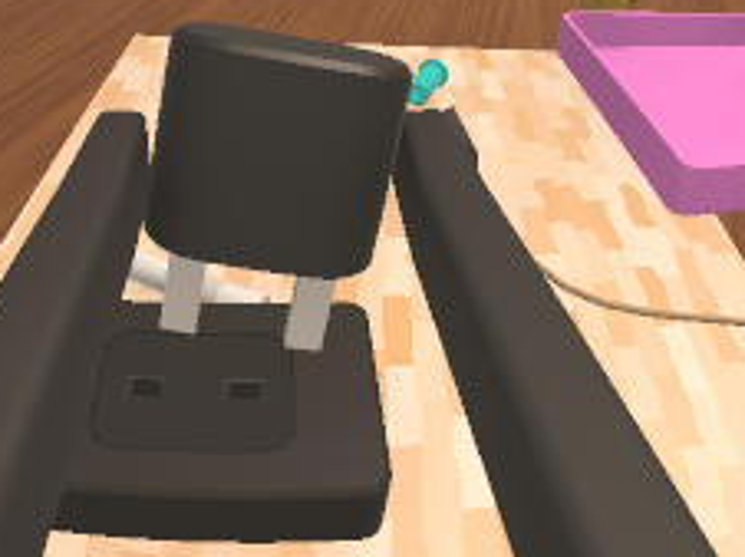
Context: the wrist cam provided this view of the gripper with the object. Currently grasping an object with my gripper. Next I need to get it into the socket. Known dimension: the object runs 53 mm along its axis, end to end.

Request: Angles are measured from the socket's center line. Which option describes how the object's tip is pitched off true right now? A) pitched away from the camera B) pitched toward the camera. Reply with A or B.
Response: B
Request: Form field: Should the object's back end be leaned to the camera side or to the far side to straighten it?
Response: The back end should be leaned 14° to the camera side.
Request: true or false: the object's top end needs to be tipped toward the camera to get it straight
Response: true
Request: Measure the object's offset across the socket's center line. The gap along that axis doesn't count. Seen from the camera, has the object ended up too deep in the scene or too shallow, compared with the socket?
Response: Too shallow
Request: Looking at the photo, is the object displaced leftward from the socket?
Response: No
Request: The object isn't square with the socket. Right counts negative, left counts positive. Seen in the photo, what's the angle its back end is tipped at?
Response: -12°
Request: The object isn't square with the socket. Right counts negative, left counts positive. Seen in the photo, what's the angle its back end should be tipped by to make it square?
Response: 12°
